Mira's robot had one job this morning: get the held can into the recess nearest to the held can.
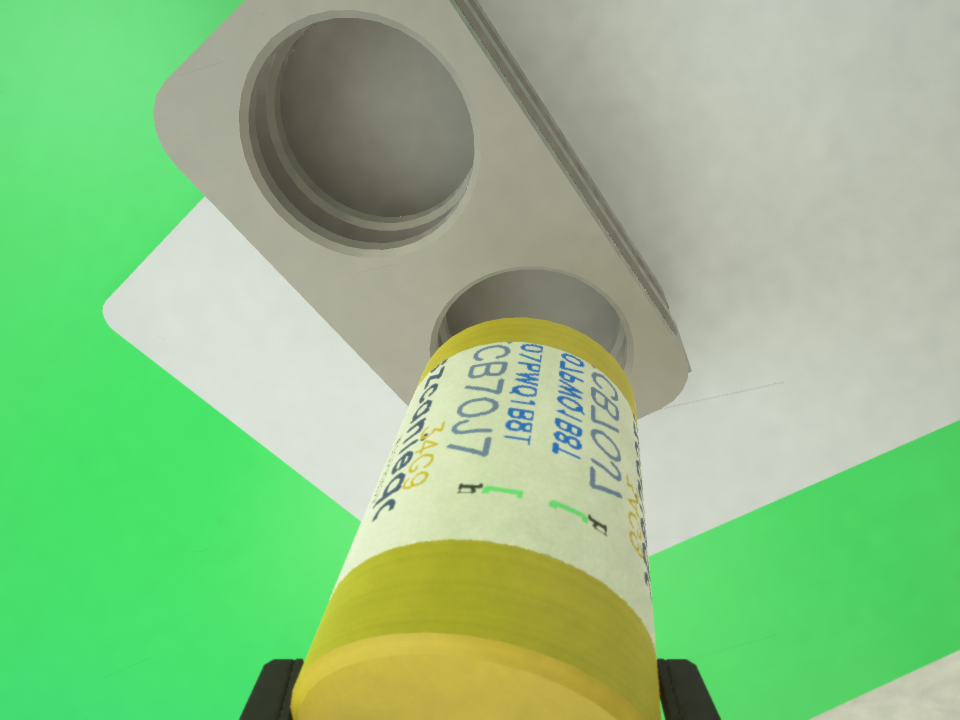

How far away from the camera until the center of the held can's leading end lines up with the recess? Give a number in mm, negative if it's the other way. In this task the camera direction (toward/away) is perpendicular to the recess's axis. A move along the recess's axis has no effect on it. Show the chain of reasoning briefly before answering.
Leading end at [524, 408], recess at [530, 358]
Gap along the axis ≈ 43.1 mm
Pushed straight in, it lands at [527, 329]
Its miss has a component of 29.3 px toward the camera
Scale that way ≈ 2.45 px/mm
Offset = 29.3 / 2.45 = 12.0 mm
=> 12.0
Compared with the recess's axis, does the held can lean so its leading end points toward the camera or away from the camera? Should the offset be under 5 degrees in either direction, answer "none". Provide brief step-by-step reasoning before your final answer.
Leading end at [524, 408]
50 mm back along its center line: [503, 545]
If it were straight, that would be at [520, 551]
The difference has a component of 4.4 px toward the camera
At about 3.03 px/mm, that's 4.4 / 3.03 = 1.5 mm
Its back end leans asin(1.5 / 50) = 2° that way, so its leading end points away from the camera
=> none
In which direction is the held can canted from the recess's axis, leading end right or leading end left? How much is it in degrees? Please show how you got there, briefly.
Leading end at [524, 408]
50 mm back along its center line: [503, 545]
If it were straight, that would be at [520, 551]
The difference has a component of 16.9 px left
At about 4.58 px/mm, that's 16.9 / 4.58 = 3.7 mm
Its back end leans asin(3.7 / 50) = 4° that way, so its leading end points right
=> Right, 4 degrees
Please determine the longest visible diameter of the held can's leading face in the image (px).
202 px
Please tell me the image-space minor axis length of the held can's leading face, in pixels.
161 px
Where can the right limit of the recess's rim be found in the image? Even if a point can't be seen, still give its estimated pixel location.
[627, 361]
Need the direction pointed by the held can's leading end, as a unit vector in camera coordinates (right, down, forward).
[0.15, -0.53, 0.83]
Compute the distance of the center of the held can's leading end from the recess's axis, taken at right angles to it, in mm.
12.0 mm
